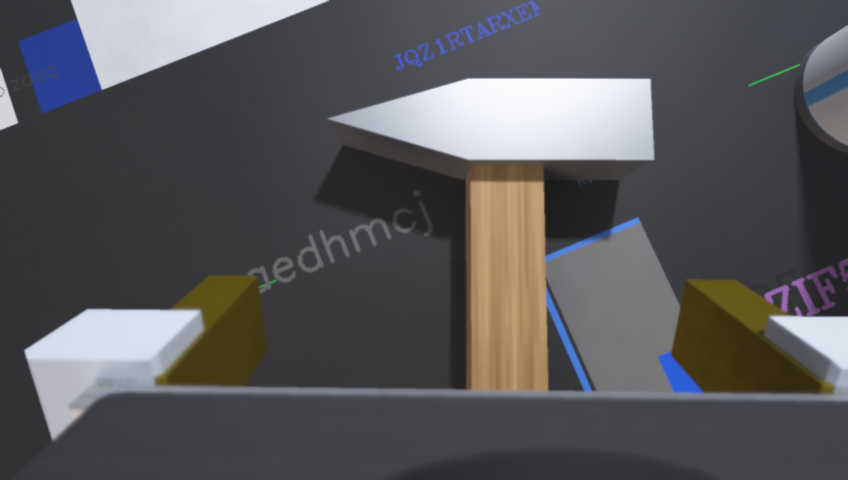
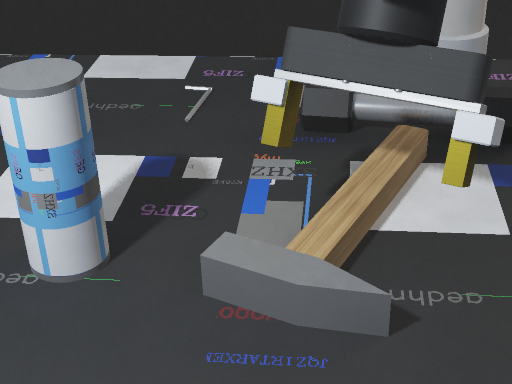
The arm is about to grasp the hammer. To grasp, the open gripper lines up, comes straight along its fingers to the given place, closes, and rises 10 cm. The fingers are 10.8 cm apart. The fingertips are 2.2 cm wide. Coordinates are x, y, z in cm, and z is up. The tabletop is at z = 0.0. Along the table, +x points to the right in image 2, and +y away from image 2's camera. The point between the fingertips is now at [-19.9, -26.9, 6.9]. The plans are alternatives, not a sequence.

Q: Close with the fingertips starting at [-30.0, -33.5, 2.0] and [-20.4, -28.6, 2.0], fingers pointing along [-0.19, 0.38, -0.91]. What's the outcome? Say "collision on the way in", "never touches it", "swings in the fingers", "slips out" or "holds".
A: slips out

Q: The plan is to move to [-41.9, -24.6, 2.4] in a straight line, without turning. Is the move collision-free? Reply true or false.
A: false

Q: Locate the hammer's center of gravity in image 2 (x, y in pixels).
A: [291, 271]
